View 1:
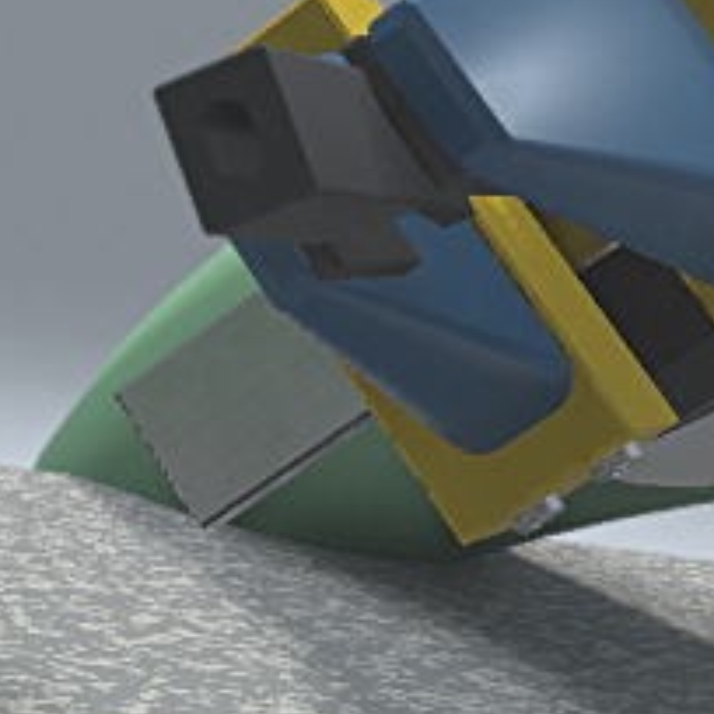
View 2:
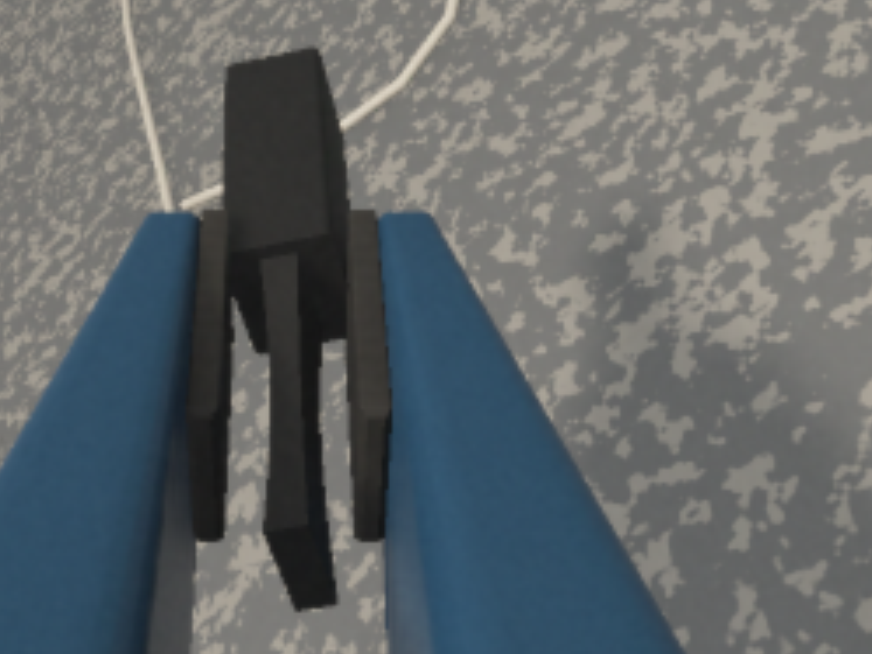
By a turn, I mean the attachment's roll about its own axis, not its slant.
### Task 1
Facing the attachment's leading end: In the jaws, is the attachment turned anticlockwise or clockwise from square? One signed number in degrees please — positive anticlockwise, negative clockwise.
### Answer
-14

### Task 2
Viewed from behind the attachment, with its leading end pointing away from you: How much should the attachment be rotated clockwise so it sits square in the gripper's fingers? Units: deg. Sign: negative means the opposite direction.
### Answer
14

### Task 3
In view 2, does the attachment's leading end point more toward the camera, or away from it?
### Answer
away

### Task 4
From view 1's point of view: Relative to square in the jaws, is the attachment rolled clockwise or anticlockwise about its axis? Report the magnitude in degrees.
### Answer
clockwise, 14°
